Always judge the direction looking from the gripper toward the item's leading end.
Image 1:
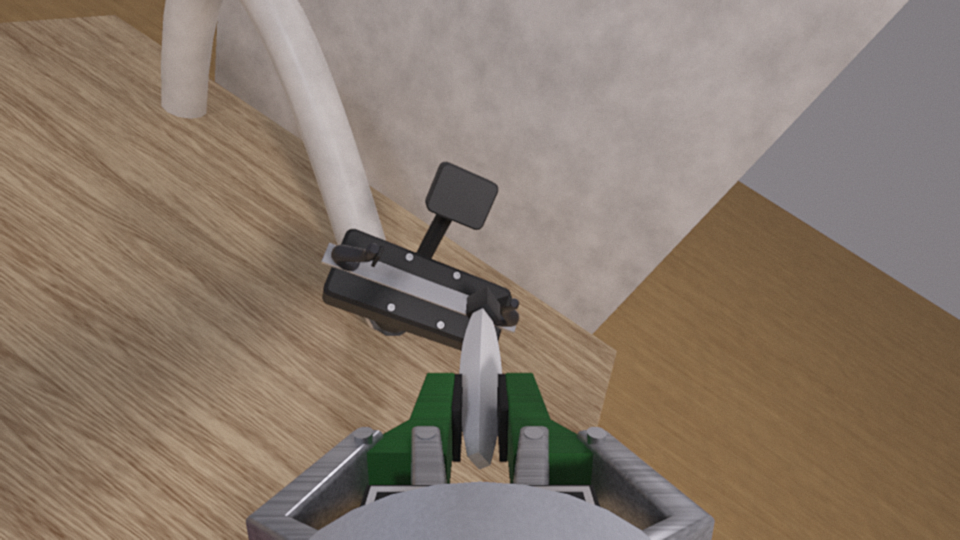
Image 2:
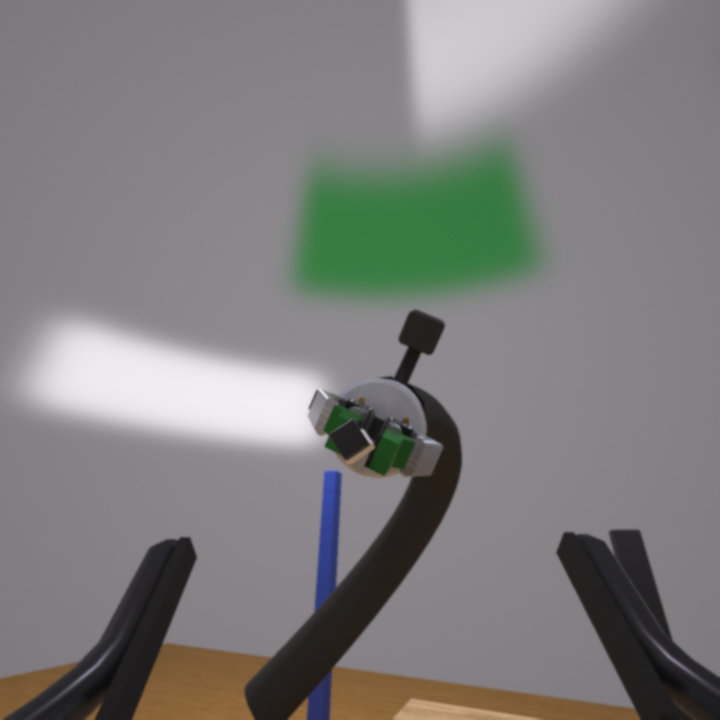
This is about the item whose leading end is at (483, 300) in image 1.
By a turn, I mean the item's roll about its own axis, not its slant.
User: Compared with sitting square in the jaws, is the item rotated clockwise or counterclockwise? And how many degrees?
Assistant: 31.5 deg counterclockwise
